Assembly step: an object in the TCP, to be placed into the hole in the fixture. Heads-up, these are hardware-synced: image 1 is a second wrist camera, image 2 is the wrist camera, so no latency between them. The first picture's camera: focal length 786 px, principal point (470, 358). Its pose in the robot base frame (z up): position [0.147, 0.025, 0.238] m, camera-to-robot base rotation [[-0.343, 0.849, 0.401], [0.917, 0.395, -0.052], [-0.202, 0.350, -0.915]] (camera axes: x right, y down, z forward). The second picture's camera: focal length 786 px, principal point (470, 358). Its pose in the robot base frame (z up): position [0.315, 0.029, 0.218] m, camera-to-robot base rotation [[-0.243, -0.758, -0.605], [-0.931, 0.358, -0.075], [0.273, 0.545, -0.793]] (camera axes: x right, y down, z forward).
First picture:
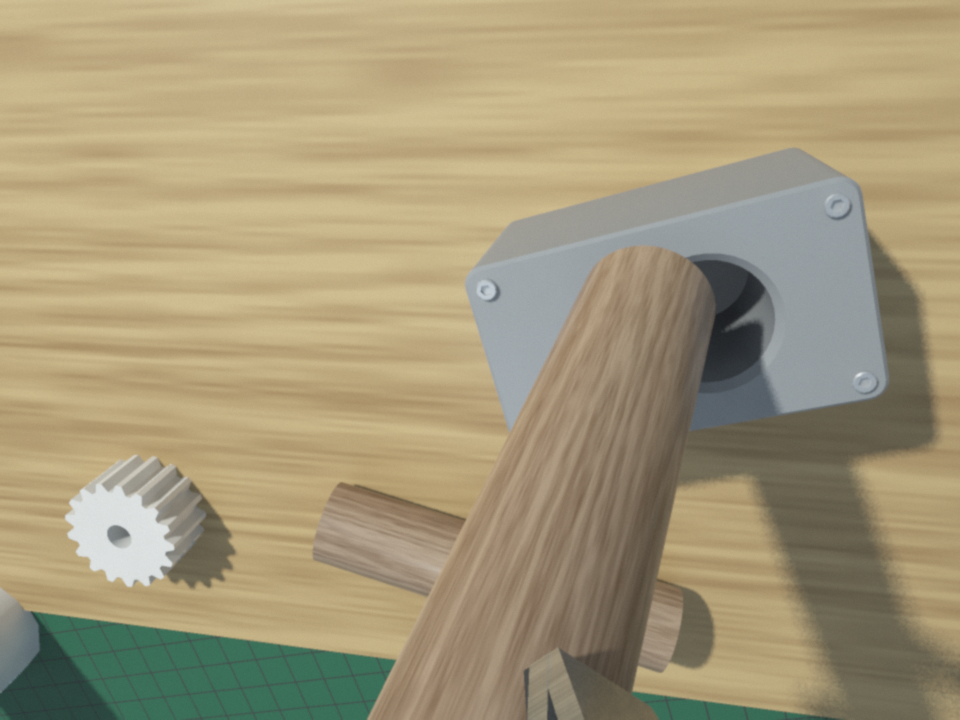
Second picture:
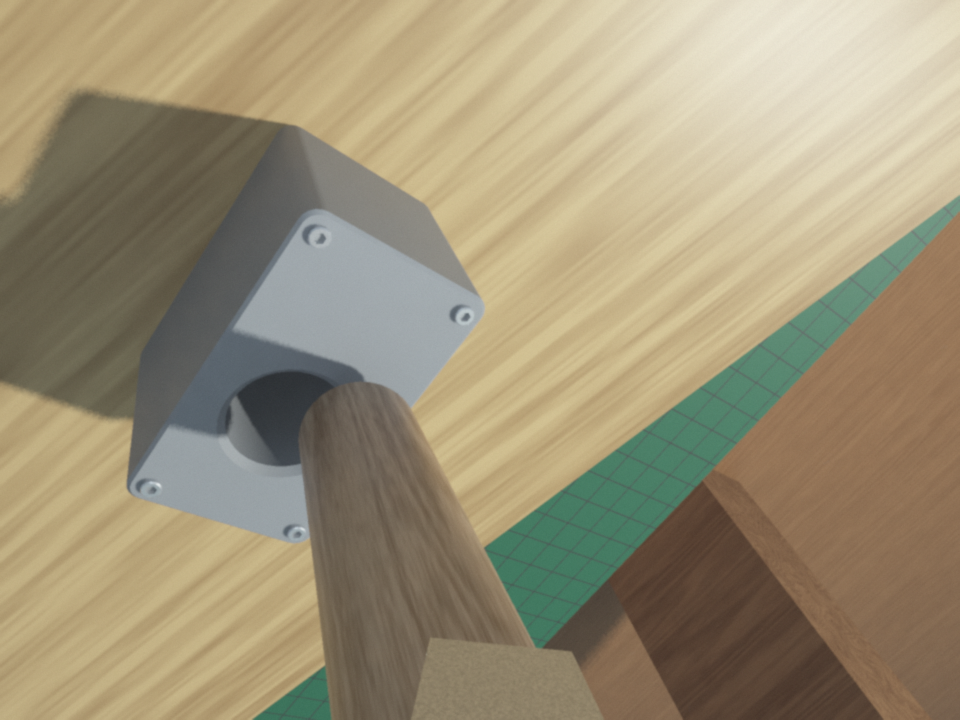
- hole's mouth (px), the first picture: (707, 325)
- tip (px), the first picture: (646, 305)
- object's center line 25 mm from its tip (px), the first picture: (623, 370)
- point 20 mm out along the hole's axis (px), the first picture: (714, 355)
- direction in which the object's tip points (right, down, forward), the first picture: [0.35, -0.55, 0.76]
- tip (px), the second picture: (359, 438)
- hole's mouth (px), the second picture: (287, 425)
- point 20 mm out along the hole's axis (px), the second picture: (295, 479)
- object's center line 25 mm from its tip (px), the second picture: (373, 482)
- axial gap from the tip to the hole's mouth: 12.0 mm
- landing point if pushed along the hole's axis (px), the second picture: (351, 408)
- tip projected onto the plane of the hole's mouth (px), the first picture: (646, 290)
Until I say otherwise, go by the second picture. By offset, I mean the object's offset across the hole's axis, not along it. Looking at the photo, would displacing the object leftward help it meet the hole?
Yes
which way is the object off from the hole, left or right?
right
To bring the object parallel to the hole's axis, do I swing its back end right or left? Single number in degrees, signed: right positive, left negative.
0
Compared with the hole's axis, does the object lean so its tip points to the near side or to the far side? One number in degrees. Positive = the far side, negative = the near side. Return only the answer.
+17
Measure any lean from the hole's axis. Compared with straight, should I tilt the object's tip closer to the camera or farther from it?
Closer to the camera.
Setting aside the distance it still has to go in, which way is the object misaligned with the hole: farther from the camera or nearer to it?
Nearer
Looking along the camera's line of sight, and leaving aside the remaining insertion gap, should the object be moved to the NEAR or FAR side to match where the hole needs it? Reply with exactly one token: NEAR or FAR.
FAR
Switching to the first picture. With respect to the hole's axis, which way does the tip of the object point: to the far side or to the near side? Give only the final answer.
near side
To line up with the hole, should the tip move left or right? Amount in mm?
12.4 mm right
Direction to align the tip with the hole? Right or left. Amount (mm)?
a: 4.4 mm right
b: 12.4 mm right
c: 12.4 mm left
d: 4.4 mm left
b
